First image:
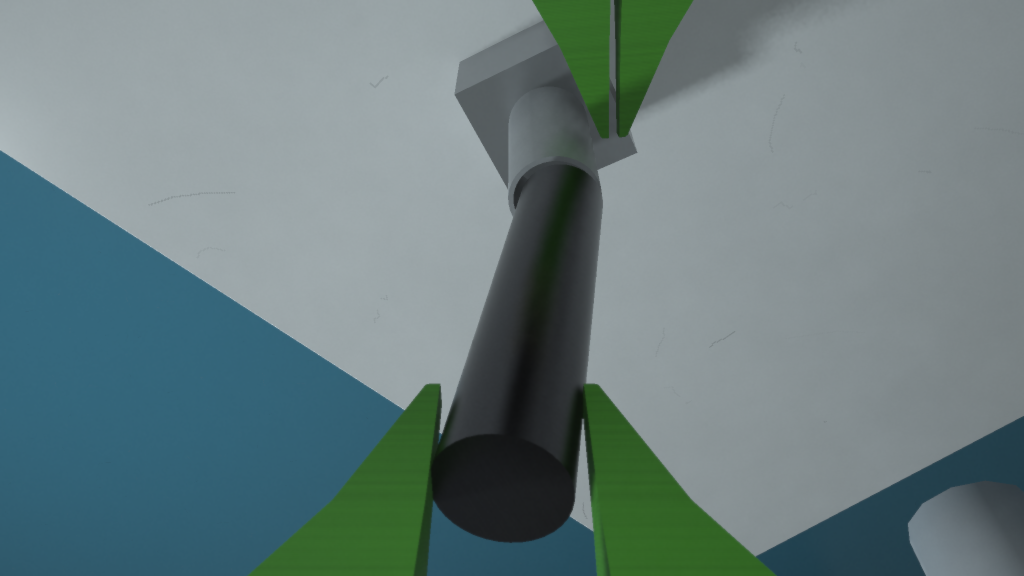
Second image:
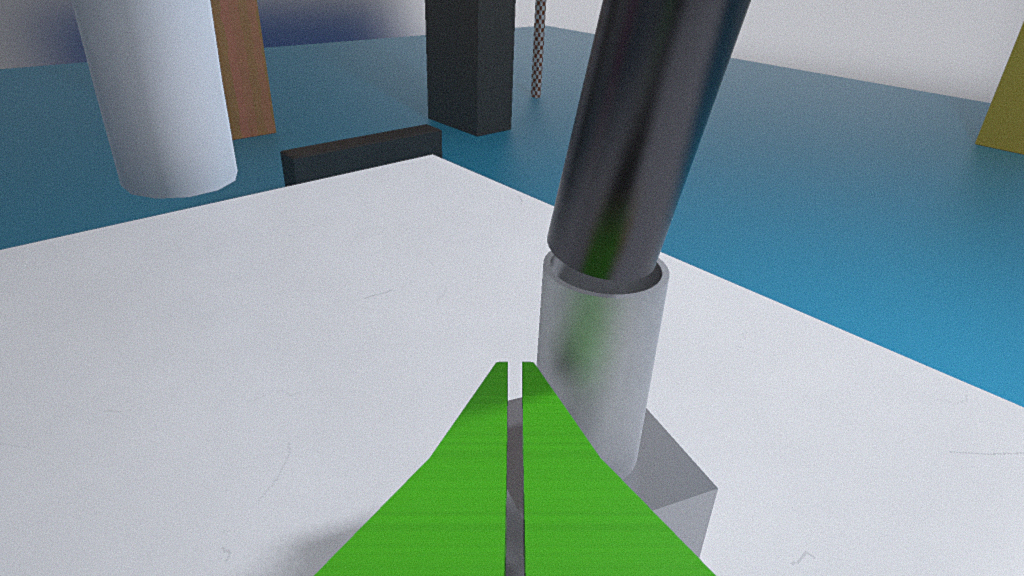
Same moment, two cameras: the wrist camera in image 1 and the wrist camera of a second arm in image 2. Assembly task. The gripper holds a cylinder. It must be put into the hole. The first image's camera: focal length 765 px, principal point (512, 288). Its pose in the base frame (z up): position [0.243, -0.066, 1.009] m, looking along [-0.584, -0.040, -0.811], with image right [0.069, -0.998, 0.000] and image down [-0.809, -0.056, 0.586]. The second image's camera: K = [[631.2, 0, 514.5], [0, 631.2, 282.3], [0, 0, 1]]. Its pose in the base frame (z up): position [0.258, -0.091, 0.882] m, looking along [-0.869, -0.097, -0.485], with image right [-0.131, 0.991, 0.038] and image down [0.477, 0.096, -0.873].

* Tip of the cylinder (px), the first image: (561, 203)
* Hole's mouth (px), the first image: (554, 198)
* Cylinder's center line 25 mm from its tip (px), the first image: (552, 245)
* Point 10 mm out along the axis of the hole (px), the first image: (556, 217)
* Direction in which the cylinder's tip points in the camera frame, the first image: [0.14, -0.50, 0.85]
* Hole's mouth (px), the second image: (605, 266)
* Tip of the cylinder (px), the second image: (601, 248)
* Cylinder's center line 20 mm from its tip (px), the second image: (628, 157)
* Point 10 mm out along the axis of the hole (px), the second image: (611, 222)
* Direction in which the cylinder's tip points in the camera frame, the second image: [-0.17, 0.81, 0.56]
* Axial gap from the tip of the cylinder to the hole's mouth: 0.46 cm
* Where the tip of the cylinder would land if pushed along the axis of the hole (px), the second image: (599, 268)
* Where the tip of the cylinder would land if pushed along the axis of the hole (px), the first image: (560, 195)
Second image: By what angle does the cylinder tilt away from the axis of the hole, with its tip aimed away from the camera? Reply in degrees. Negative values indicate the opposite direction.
4
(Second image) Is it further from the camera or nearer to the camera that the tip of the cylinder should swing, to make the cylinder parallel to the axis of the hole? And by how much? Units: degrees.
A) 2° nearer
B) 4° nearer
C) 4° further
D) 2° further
B
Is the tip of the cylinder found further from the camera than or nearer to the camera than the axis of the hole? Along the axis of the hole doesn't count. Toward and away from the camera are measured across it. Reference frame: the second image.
Nearer
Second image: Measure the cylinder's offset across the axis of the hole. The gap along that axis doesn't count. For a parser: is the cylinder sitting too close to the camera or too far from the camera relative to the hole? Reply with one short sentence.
It is too close to the camera.
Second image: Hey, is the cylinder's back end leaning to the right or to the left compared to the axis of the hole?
Right
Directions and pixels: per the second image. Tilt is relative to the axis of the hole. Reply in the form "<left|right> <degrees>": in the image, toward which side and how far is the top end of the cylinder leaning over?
right 9
